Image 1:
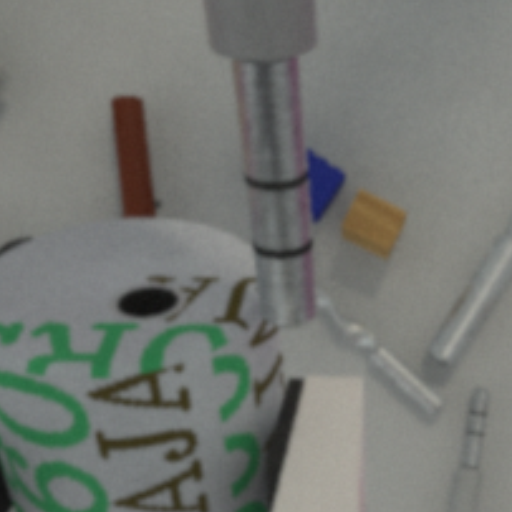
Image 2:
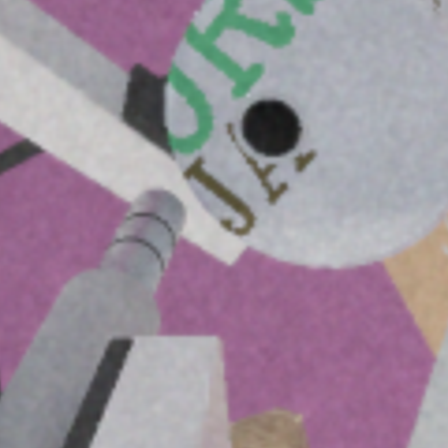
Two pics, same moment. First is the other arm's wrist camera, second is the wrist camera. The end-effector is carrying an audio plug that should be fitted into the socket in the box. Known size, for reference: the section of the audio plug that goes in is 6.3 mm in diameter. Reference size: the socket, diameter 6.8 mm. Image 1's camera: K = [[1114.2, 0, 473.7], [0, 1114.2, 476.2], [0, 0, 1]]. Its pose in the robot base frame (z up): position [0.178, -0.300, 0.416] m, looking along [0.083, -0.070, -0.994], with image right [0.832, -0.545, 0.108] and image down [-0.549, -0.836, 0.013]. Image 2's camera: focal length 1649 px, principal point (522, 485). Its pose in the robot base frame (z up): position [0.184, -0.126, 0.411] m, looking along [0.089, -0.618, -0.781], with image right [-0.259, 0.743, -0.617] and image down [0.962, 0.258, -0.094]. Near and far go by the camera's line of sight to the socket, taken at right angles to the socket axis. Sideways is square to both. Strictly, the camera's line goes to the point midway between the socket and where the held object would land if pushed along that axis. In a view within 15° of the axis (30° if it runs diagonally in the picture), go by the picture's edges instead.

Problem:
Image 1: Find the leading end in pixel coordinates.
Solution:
(290, 318)

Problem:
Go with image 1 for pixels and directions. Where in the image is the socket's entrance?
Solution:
(147, 302)

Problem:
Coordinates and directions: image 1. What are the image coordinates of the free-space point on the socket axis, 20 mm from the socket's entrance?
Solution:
(115, 130)

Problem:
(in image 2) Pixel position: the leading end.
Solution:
(160, 211)

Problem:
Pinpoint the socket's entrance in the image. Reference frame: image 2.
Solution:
(271, 127)

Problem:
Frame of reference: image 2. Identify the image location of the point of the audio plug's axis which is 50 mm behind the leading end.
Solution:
(63, 406)

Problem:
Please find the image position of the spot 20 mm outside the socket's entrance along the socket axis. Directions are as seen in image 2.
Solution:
(249, 187)

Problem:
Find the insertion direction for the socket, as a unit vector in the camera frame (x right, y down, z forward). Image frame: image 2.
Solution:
[-0.02, -0.49, 0.87]

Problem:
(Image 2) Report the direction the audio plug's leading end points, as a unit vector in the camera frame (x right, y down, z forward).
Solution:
[-0.02, -0.49, 0.87]

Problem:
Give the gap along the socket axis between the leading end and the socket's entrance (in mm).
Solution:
0.2 mm

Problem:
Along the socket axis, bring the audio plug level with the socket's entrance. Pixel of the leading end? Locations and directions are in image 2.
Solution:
(160, 211)

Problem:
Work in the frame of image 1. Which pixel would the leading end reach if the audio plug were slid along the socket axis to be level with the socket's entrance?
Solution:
(290, 319)

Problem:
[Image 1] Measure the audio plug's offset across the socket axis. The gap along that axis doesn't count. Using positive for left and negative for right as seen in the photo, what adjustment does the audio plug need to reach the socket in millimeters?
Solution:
+15.2 mm

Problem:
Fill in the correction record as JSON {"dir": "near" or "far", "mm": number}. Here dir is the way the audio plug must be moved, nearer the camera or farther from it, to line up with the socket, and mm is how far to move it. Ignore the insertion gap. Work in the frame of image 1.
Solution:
{"dir": "far", "mm": 7.0}

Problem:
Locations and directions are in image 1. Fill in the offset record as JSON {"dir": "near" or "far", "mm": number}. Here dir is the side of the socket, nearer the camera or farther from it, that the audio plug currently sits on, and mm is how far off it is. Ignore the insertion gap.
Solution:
{"dir": "near", "mm": 7.0}
